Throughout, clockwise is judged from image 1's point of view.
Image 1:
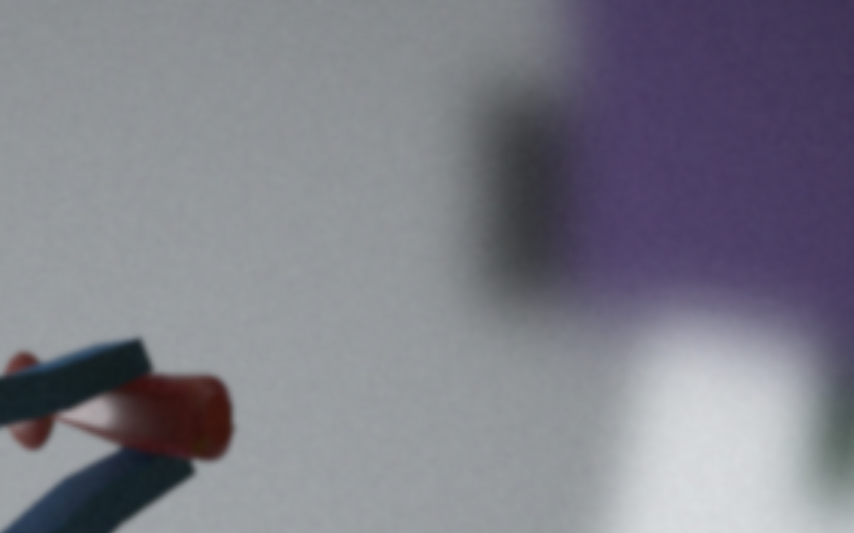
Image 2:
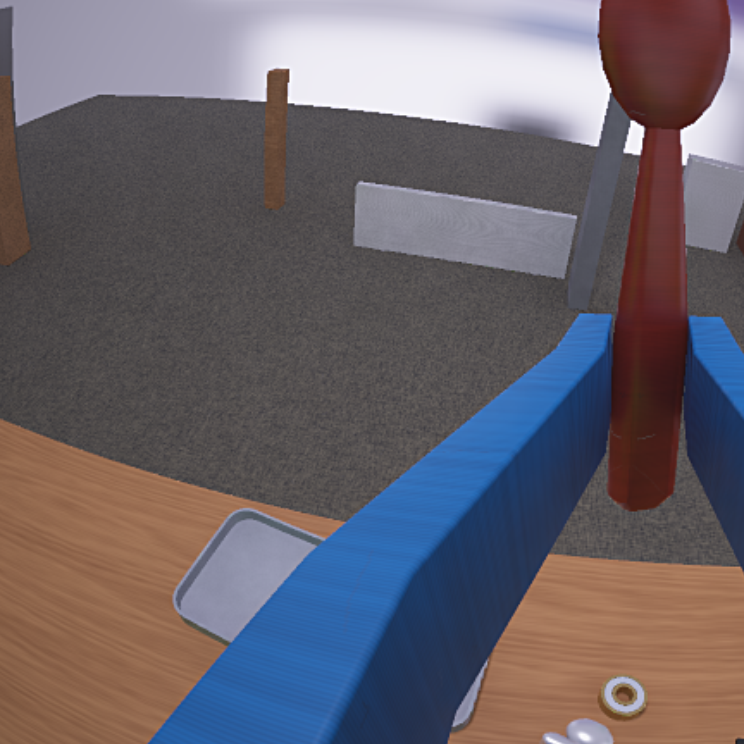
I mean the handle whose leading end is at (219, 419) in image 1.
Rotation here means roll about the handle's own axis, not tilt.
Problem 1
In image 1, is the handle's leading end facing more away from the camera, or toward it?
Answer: Toward
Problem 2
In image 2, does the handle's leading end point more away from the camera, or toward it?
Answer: Away
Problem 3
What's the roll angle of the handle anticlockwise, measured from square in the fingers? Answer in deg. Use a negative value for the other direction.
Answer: -20
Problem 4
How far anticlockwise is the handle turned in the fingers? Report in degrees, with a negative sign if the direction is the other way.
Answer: -20
